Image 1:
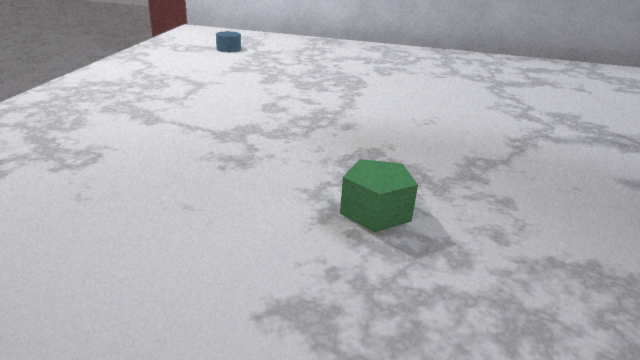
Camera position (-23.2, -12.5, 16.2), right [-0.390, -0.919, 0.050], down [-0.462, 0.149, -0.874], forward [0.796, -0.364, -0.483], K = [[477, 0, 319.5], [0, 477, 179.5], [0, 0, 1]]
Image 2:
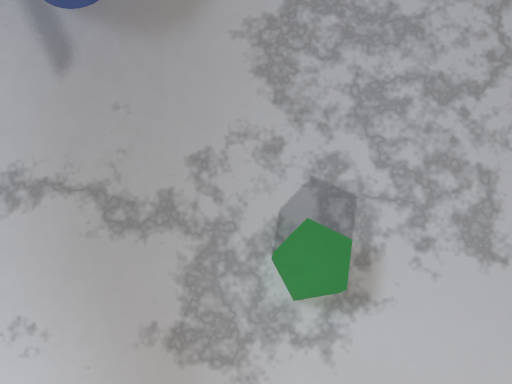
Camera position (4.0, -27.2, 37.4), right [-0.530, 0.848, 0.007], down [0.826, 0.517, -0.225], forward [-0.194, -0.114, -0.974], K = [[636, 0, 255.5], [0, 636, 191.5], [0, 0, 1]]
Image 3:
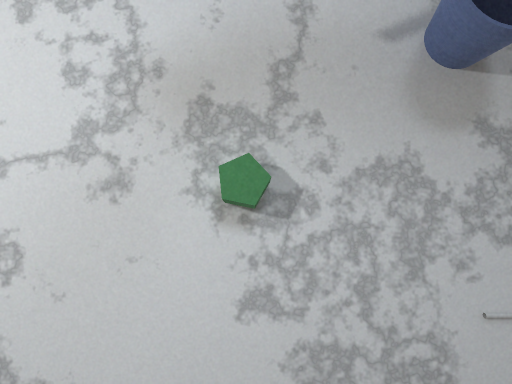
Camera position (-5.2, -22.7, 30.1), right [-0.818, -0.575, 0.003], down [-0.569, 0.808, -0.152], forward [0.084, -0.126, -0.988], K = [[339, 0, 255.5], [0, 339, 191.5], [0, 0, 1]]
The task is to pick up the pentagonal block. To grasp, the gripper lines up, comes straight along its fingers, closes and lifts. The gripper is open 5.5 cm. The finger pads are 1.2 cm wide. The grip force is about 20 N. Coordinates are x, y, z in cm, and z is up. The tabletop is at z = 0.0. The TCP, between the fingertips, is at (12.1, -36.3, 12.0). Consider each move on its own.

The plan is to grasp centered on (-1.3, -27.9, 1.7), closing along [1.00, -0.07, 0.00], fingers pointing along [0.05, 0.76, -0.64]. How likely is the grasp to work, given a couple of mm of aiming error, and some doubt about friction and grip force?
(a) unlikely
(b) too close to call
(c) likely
c

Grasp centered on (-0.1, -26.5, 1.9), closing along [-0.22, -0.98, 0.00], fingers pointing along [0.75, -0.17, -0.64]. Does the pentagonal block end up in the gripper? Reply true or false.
true

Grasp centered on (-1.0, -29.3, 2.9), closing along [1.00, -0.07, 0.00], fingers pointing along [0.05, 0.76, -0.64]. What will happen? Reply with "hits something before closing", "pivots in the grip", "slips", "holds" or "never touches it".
never touches it
